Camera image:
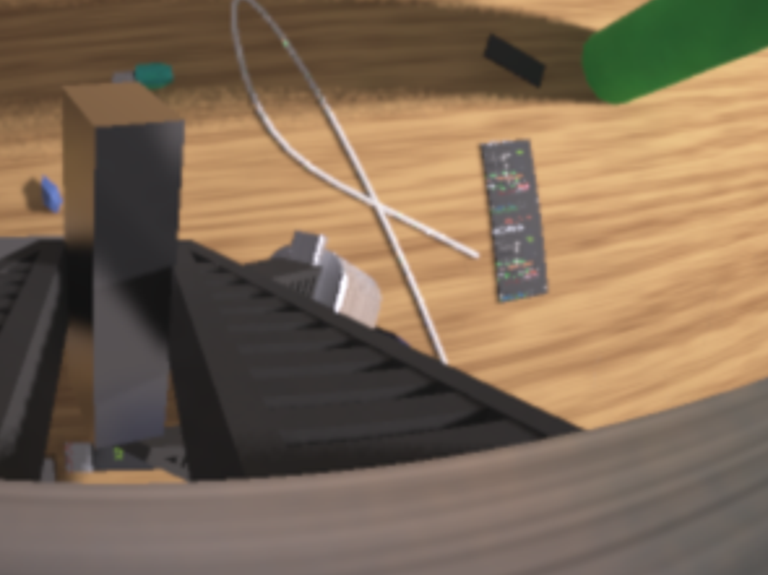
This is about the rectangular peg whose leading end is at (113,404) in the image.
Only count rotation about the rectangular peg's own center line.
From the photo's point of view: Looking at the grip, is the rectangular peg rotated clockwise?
no

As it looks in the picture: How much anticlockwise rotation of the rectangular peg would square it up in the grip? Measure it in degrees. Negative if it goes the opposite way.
-16

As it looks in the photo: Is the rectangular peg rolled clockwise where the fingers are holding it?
no

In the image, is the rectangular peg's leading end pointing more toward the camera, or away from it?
away
